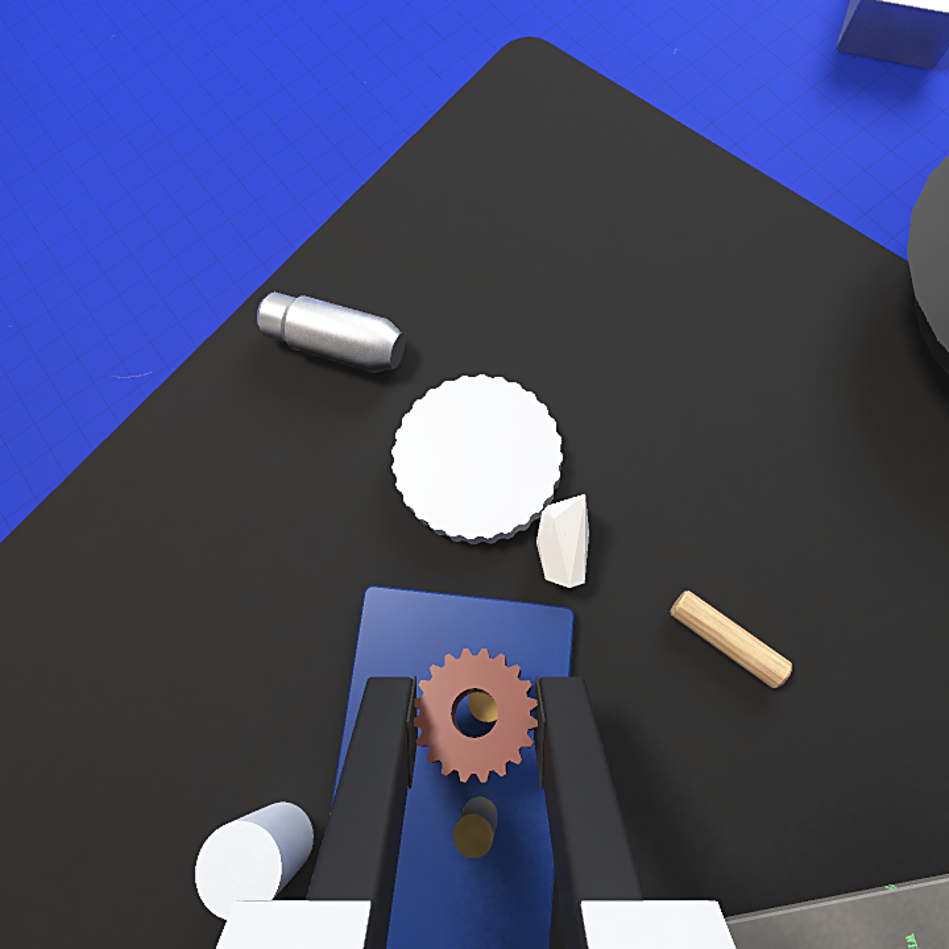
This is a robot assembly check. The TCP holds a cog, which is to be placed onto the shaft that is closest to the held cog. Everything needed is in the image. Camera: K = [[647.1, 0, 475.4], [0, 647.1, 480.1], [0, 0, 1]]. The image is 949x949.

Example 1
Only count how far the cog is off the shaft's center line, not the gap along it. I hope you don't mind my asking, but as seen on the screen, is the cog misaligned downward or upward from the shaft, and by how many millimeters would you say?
Downward, 2.8 mm
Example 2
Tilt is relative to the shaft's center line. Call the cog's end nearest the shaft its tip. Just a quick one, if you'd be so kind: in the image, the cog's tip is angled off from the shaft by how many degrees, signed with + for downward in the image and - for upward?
+9°
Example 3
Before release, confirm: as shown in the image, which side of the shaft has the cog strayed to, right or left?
Left
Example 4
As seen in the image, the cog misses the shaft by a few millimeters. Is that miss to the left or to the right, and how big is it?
To the left, 1.9 mm
